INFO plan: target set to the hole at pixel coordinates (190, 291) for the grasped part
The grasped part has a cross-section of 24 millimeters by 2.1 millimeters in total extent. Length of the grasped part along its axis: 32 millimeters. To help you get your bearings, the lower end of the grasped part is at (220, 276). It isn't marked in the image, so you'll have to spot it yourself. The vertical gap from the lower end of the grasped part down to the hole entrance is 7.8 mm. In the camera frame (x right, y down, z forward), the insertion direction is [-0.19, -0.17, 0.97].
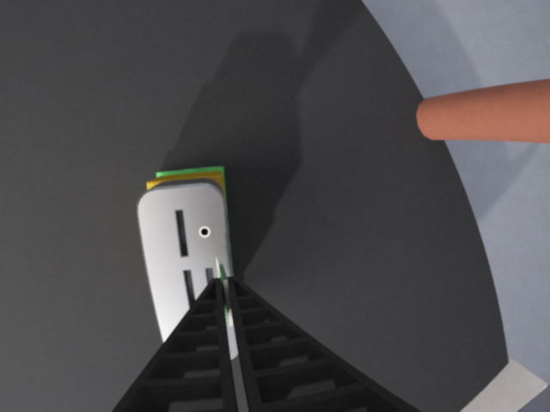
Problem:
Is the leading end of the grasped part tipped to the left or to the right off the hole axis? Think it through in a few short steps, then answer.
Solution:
Leading end at (220, 276)
30 mm back along its center line: (227, 301)
If it were straight, that would be at (222, 302)
The difference has a component of 5.1 px to the right
At about 2.23 px/mm, that's 5.1 / 2.23 = 2.3 mm
Its rear end leans asin(2.3 / 30) = 4° that way, so its leading end points to the left
Answer: Left

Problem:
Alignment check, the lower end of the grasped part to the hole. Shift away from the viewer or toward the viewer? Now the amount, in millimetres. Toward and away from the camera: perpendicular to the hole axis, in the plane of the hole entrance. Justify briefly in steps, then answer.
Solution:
Leading end at (220, 276), hole at (190, 291)
Gap along the axis ≈ 7.8 mm
Pushed straight in, it lands at (219, 270)
Its miss has a component of 21.8 px toward the viewer
Scale that way ≈ 1.6 px/mm
Offset = 21.8 / 1.6 = 13.6 mm
Answer: Away, 13.6 mm
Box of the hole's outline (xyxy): [183, 270, 196, 310]
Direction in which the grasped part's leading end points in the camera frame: [-0.27, -0.17, 0.95]
